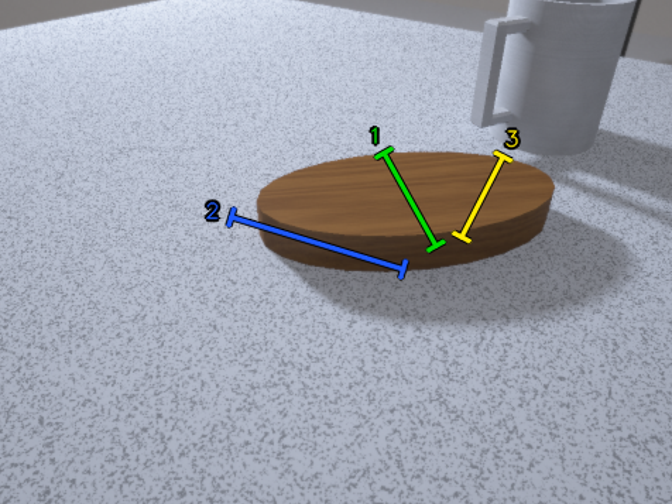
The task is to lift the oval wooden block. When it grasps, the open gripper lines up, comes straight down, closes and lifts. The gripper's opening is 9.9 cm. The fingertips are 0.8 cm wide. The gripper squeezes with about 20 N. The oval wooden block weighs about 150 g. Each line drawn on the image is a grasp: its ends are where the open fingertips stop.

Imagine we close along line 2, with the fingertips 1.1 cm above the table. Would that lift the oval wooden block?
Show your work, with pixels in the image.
Open fingertips: [231, 217] and [403, 269]
Way in: clear.
The fingers overlap it by 1.1 cm from their tips.
They only catch its edge, so the first finger pushes it aside.
Answer: No
